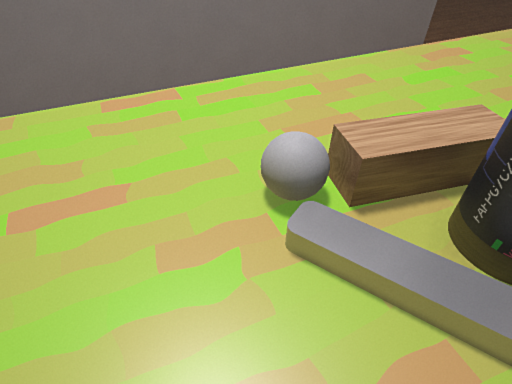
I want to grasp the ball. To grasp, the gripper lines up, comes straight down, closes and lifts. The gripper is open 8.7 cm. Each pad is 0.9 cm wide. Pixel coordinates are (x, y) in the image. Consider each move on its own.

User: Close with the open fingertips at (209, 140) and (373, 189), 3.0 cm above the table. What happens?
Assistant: It slips out as the fingers close.

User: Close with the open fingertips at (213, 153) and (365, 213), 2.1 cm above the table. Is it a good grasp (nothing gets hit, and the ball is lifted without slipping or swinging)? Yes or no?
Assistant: No
